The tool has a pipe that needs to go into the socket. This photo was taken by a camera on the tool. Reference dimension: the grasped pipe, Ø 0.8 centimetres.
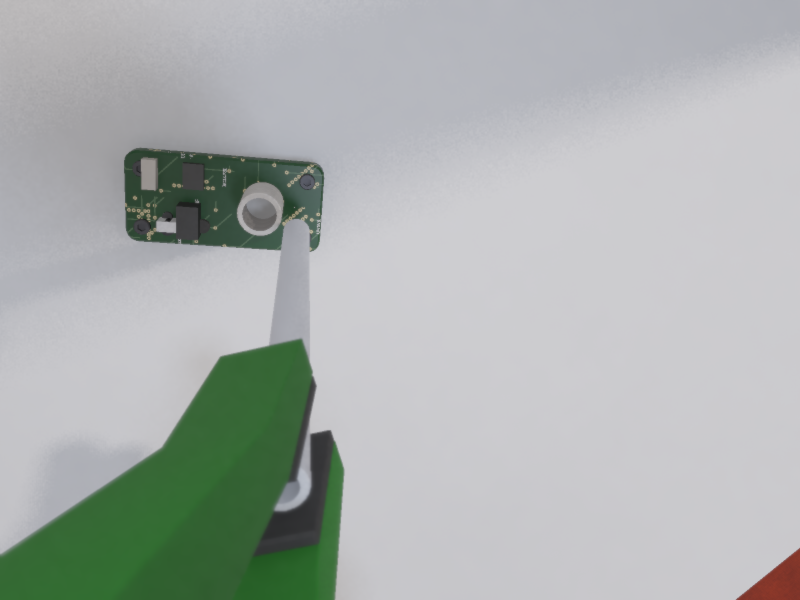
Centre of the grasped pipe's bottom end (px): (296, 231)
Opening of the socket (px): (259, 214)
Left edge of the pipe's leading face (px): (283, 231)
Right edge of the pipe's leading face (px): (309, 231)
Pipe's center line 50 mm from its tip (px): (293, 285)
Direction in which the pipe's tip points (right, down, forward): [-0.11, -0.35, 0.93]

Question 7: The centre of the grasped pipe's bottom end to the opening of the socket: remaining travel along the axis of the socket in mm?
Unclear from nearly end-on: roughly 0 to 9 mm. A look from the side would help.
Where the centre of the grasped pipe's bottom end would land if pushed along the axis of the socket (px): (296, 231)

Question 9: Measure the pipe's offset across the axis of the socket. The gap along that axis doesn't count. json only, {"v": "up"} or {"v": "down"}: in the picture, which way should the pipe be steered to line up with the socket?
{"v": "up"}

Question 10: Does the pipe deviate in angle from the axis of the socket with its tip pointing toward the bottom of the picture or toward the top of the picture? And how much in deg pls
0 degrees
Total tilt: 0 degrees
